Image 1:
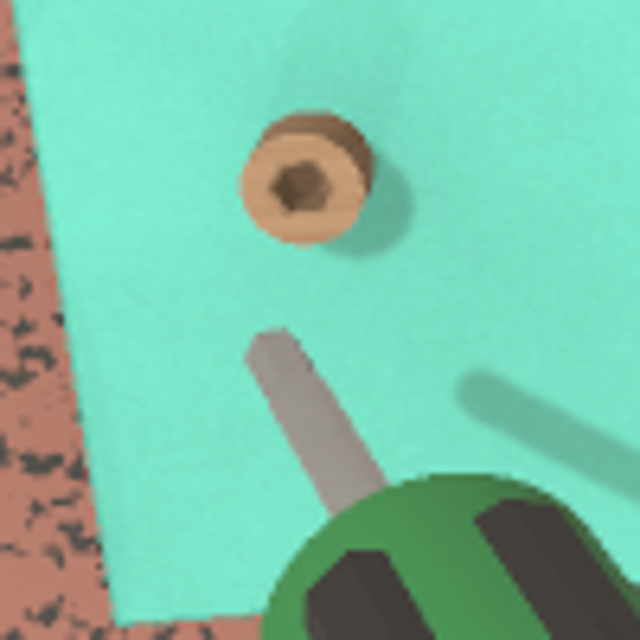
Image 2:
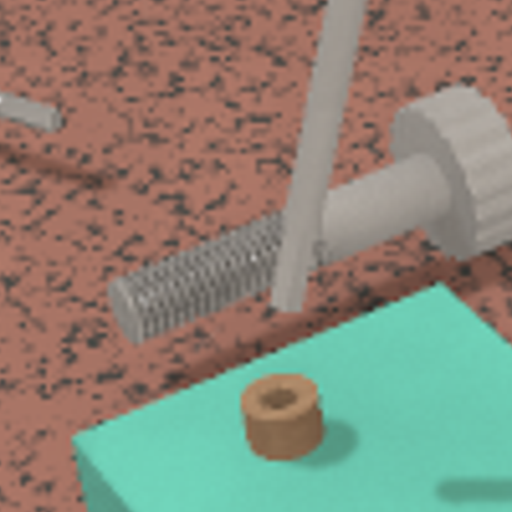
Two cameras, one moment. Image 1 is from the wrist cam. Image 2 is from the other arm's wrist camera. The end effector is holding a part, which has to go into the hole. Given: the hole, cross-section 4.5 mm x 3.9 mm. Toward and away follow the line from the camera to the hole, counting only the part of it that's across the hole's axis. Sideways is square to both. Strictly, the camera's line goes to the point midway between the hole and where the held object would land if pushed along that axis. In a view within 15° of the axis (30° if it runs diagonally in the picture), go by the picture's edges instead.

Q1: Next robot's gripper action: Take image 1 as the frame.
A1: Swing the part's rear end 17 degrees to the left and 11 degrees away from the viewer, pivoting on its leading end. Move the part 3 mm to the left and 6 mm toward the viewer. Then guide it straight in.
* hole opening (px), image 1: (302, 190)
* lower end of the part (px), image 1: (272, 352)
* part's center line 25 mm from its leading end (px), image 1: (345, 475)
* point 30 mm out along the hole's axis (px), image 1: (228, 334)
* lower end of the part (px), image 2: (285, 306)
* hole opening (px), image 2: (279, 396)
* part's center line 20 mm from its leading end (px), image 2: (318, 141)
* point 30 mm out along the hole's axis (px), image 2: (243, 178)
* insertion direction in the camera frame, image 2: [0.06, 0.85, 0.52]
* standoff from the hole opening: 17 mm
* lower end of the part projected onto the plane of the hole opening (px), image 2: (304, 425)
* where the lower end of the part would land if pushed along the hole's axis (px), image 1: (309, 271)
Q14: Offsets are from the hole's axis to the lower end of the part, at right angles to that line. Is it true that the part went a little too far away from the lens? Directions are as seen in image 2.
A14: No
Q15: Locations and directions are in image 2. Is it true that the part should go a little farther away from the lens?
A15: Yes
